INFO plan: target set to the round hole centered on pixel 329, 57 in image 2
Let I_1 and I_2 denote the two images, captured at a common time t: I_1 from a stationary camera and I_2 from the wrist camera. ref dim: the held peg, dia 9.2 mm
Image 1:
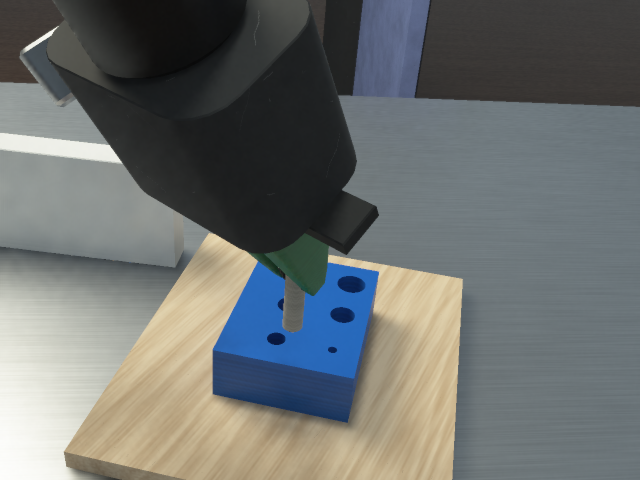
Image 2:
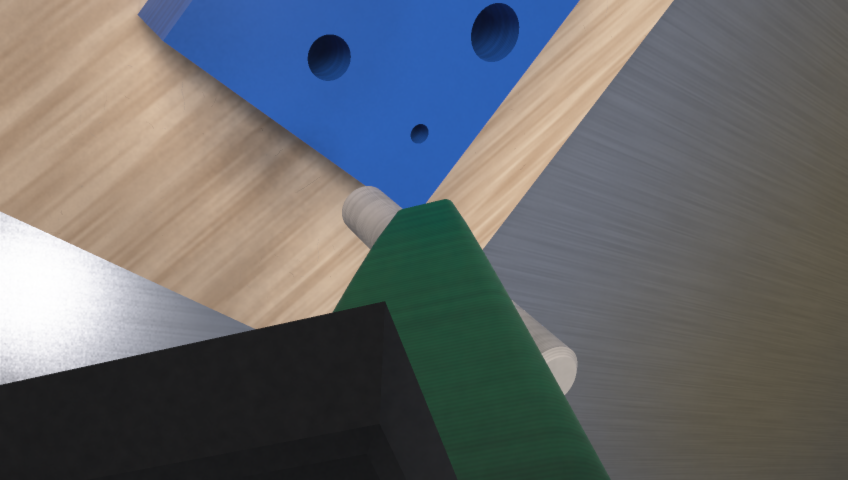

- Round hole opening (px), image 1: (276, 338)
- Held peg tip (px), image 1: (292, 327)
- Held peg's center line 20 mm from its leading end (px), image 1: (294, 292)
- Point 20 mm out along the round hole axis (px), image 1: (278, 307)
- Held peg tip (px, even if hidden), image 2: (362, 207)
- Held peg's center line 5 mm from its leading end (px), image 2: (373, 217)
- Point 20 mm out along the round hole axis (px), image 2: (369, 80)
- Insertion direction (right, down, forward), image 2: [-0.48, -0.41, 0.78]
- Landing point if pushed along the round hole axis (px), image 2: (314, 162)
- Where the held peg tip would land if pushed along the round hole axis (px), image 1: (289, 369)

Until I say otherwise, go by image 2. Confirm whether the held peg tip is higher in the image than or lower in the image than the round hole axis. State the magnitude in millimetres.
Lower, 22.1 mm

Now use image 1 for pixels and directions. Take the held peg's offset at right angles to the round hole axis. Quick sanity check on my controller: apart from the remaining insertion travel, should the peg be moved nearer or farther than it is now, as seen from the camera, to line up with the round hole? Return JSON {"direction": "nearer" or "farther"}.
{"direction": "farther"}

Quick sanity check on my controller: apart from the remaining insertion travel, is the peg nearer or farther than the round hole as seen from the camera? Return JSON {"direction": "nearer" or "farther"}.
{"direction": "nearer"}
